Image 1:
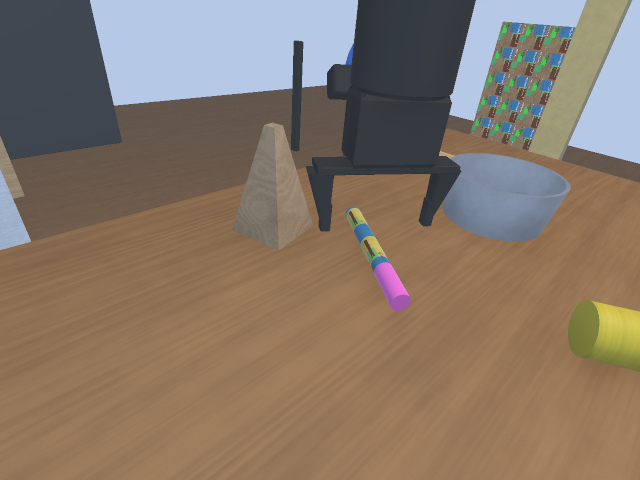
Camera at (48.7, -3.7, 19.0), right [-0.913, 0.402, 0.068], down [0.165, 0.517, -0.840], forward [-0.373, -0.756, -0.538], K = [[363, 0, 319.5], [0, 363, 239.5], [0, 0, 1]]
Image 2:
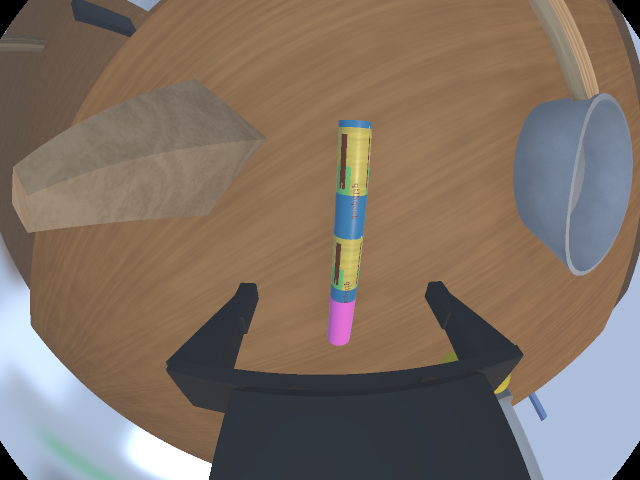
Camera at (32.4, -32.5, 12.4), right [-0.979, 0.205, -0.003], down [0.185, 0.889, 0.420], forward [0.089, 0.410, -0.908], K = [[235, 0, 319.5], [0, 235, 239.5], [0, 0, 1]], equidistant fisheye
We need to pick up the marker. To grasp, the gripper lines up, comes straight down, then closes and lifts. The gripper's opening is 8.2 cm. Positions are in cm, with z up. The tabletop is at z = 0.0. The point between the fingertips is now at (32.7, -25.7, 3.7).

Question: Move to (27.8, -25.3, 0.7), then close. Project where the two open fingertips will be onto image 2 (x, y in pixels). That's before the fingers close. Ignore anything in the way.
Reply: (353, 250) and (474, 249)

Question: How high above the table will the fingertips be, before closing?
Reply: 0.7 cm

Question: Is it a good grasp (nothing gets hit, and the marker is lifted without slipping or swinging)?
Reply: No
